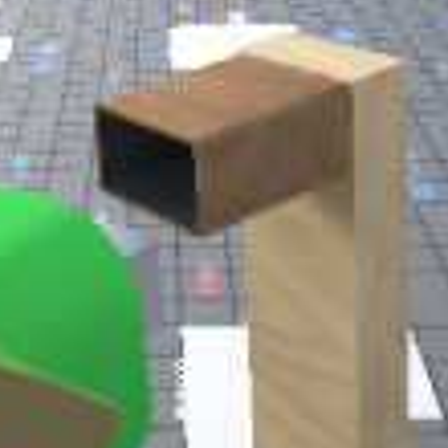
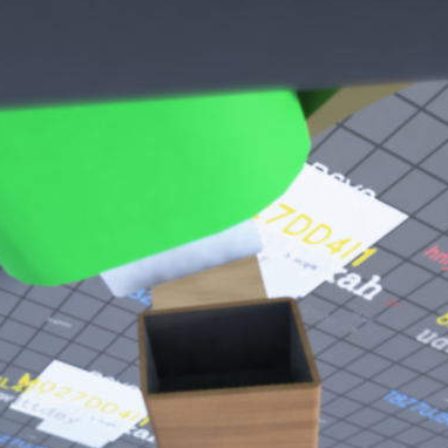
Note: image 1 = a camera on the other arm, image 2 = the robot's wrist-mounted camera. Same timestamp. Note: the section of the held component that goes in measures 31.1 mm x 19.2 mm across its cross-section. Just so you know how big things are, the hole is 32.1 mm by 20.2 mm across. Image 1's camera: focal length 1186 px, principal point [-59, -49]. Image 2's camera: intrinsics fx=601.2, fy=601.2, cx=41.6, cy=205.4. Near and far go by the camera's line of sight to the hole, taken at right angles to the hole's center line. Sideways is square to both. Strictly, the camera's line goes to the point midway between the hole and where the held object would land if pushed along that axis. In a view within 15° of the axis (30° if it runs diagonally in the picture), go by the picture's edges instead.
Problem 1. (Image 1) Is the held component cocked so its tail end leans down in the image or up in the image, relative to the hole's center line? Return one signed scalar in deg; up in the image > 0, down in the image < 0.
-8

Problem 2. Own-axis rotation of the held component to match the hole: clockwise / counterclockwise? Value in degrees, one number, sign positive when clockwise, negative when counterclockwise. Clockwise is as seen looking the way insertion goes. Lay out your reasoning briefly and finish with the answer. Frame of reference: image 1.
Across its tip, its midline runs from [99, 220] to [108, 298]
Matched to the hole, that would run from [100, 221] to [107, 298]
So it's rolled about 2° counterclockwise
Answer: 2

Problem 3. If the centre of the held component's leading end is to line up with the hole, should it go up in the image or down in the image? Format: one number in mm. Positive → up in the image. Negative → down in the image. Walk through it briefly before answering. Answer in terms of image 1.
Tip at [103, 259], hole at [145, 168]
Gap along the axis ≈ 17.2 mm
Pushed straight in, it lands at [163, 234]
Its miss has a component of 68.3 px down in the image
Scale that way ≈ 4.64 px/mm
Offset = 68.3 / 4.64 = 14.7 mm
Answer: 14.7

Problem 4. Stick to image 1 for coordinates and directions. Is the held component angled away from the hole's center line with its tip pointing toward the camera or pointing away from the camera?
Away

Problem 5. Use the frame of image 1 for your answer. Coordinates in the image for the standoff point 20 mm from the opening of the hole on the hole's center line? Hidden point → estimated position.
[74, 195]

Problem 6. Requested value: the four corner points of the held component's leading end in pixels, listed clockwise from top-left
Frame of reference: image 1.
[45, 207], [156, 235], [165, 316], [55, 282]

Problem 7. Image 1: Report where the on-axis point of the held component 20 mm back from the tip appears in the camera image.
[45, 300]

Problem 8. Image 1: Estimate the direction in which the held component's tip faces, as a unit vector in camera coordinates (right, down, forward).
[0.69, -0.24, 0.68]

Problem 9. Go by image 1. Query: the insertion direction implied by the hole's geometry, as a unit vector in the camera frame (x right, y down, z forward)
[0.84, -0.20, 0.50]

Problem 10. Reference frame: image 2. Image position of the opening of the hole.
[220, 346]

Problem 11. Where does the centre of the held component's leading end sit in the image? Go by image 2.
[182, 244]

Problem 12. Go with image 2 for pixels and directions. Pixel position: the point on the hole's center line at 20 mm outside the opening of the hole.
[213, 284]

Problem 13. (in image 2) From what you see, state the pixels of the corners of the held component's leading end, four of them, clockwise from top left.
[116, 237], [241, 193], [261, 252], [120, 297]

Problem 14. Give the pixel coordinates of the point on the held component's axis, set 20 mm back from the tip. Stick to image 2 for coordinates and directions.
[146, 177]

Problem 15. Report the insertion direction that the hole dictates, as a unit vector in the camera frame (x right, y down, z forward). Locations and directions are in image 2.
[0.26, 0.73, 0.63]

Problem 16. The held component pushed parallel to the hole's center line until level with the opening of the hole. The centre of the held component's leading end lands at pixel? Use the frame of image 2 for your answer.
[190, 295]
